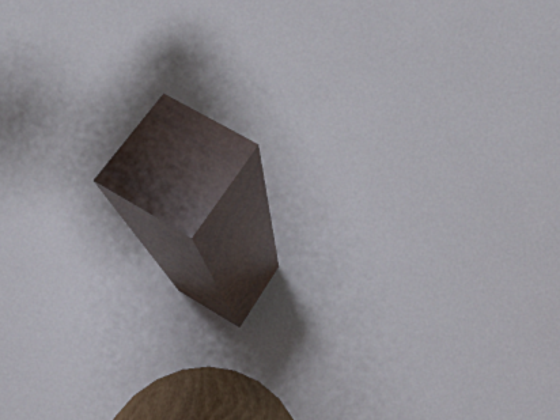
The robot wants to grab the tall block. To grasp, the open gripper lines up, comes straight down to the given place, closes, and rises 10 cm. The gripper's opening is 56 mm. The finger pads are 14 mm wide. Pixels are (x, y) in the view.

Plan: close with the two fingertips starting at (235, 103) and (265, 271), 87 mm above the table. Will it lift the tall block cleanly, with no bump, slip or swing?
No.
